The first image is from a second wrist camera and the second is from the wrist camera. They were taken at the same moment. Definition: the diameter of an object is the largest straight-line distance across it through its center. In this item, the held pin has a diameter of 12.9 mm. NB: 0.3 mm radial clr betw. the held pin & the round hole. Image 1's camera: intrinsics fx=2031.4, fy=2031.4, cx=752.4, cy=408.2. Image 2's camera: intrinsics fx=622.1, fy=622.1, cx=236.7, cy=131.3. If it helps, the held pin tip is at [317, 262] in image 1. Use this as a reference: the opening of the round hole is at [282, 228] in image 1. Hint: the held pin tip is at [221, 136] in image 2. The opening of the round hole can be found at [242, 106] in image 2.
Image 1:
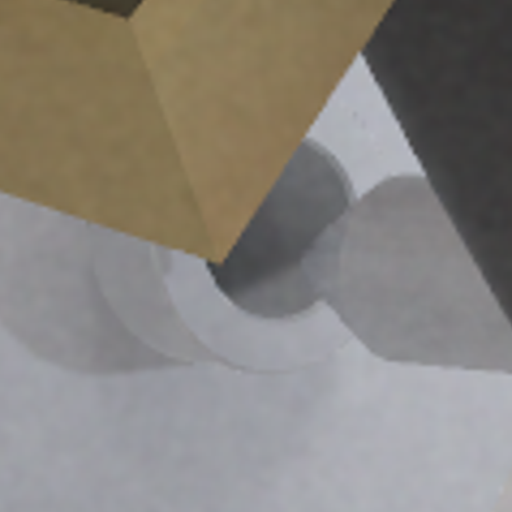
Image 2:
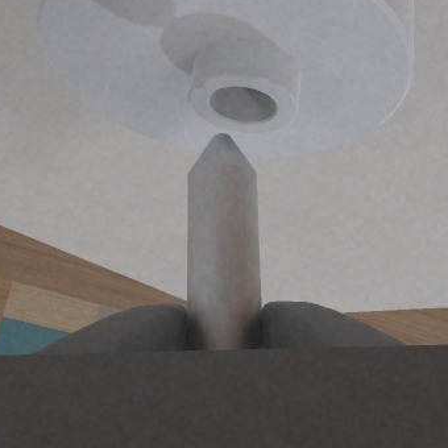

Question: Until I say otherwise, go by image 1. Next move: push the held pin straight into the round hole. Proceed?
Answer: Not yet. Tilt the held pin's back end 3 degrees toward the bottom of the picture and 11 degrees toward the viewer, pivoting on its tip. Shift the held pin 2 mm toward the top of the picture and 2 mm away from the viewer. Then slide it straight in.
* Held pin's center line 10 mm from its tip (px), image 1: [428, 270]
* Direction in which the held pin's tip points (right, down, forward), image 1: [-0.87, -0.09, 0.49]
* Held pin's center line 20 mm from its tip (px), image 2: [223, 239]
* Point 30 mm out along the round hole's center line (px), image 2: [221, 251]
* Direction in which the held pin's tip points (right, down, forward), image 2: [-0.02, -0.93, 0.37]
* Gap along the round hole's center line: 8 mm
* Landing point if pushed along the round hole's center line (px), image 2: [227, 103]
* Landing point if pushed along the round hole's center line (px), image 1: [253, 253]
